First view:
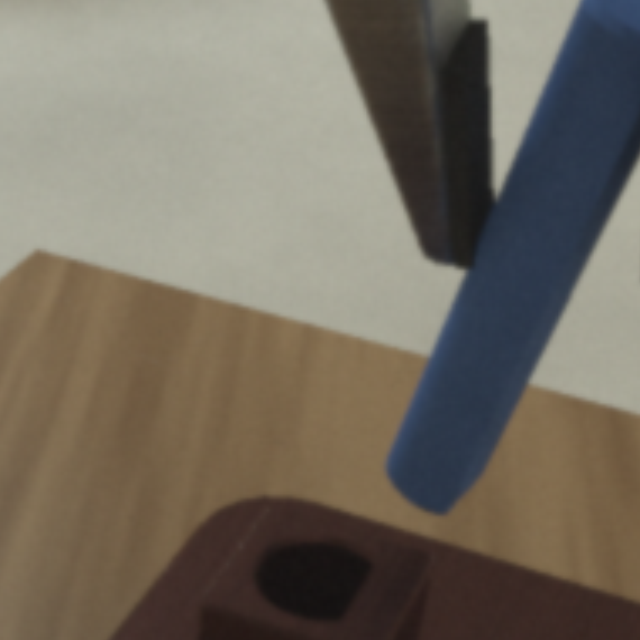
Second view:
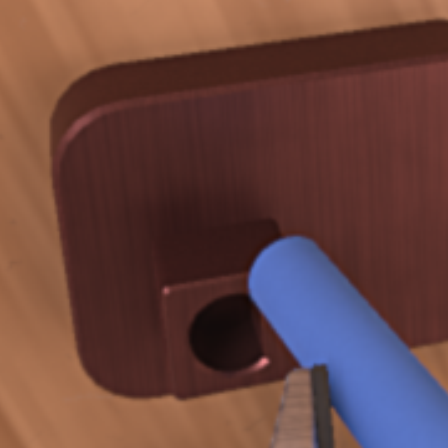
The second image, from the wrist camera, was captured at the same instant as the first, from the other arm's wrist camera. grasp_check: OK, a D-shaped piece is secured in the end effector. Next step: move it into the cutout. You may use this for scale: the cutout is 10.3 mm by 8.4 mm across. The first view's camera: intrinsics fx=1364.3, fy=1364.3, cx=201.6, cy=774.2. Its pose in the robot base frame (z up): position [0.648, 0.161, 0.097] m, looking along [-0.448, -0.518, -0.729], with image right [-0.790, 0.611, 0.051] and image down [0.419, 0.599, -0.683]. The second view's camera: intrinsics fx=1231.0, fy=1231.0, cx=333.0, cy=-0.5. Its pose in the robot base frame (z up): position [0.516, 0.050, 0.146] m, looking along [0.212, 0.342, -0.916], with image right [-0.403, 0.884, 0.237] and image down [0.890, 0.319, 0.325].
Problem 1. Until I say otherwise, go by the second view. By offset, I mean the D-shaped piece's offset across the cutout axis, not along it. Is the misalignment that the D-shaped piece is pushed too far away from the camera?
No

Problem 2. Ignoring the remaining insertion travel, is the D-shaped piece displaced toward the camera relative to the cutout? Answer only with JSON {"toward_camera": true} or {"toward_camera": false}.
{"toward_camera": true}
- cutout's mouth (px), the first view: (320, 576)

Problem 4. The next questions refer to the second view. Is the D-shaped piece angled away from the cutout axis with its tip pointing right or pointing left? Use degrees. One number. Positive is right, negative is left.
-11
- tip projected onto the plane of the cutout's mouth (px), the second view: (277, 250)
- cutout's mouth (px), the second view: (234, 335)
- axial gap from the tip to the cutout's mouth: 4.7 mm
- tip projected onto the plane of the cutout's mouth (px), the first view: (425, 530)
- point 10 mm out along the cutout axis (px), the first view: (335, 472)
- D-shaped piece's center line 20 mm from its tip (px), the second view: (368, 374)
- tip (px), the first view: (435, 484)
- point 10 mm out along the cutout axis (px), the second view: (250, 389)
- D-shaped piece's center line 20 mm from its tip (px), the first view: (535, 267)
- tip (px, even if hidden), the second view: (286, 272)

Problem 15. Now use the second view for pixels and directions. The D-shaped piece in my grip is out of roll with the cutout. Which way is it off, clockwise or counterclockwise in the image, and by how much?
Clockwise, by 8°.

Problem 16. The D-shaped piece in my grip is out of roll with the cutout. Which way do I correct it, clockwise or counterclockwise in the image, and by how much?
Counterclockwise, by 8°.

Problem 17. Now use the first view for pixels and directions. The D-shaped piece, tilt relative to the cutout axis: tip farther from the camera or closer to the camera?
farther
